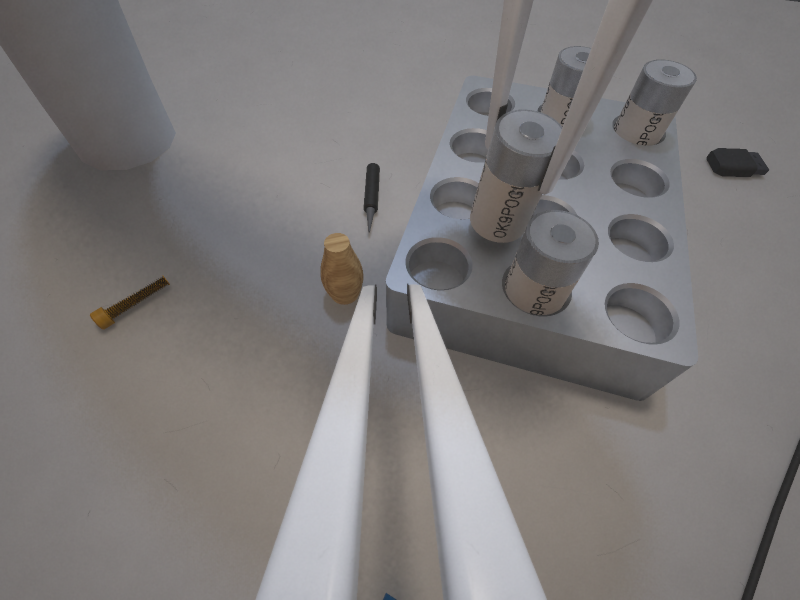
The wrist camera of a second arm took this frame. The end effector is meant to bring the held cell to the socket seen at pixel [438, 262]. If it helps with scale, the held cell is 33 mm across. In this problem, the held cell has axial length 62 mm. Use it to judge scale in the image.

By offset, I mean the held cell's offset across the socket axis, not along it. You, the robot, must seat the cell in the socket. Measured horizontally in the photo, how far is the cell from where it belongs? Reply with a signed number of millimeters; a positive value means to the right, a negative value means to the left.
+27.1 mm

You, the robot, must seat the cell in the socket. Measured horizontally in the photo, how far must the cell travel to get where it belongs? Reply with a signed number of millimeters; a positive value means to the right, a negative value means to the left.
-27.1 mm

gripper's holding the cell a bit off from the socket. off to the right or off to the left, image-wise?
to the right

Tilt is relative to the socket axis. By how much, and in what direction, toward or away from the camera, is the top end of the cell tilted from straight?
2° toward the camera

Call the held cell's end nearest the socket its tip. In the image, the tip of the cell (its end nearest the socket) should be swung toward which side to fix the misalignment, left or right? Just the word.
right

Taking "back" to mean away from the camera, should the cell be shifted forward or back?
forward

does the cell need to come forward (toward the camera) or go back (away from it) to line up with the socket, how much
forward, 34.3 mm
